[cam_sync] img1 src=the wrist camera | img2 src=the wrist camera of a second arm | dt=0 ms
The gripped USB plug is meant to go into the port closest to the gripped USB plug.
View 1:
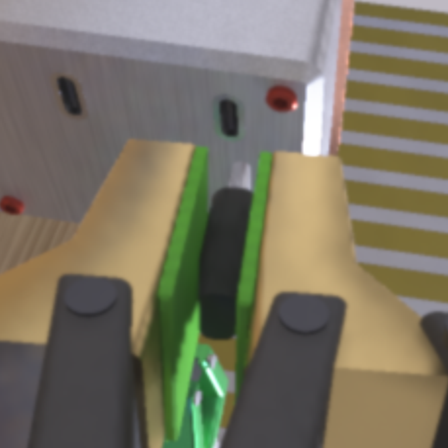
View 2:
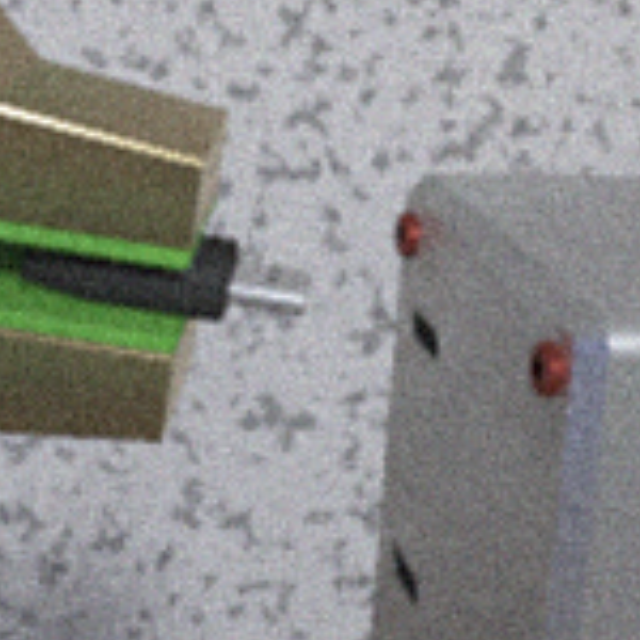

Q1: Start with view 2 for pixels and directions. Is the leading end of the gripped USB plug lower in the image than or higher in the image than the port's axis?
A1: higher
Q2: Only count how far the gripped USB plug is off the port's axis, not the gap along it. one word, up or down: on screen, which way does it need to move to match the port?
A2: down
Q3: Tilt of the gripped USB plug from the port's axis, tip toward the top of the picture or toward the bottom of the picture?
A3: down
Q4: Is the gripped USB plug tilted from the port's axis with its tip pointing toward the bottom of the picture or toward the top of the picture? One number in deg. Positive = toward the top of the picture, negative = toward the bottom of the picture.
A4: -10
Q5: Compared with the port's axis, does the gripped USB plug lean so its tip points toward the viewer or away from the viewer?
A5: toward
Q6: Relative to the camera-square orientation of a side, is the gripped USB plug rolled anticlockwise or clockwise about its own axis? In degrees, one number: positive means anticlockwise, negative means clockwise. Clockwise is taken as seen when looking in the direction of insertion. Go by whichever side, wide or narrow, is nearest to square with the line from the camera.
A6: -16
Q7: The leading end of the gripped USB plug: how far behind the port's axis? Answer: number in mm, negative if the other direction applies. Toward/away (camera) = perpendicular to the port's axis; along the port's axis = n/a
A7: -1.3
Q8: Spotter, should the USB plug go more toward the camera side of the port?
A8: No
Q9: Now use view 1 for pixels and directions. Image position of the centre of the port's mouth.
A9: (229, 118)
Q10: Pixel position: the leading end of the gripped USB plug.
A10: (241, 184)
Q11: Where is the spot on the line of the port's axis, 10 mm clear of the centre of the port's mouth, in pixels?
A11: (214, 172)
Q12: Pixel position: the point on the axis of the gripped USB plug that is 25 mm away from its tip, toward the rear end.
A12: (217, 316)
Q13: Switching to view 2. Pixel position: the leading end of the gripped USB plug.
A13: (308, 293)
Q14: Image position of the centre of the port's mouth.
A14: (426, 334)
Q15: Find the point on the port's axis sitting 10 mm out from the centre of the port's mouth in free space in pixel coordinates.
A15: (320, 336)
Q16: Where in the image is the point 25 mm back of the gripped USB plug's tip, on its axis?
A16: (33, 248)
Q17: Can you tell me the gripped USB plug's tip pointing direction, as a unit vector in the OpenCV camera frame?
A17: [0.99, 0.16, 0.03]
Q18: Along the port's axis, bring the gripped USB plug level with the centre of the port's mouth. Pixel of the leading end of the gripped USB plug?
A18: (429, 292)
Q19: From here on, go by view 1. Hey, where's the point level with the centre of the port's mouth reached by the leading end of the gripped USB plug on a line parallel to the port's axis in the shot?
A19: (256, 122)
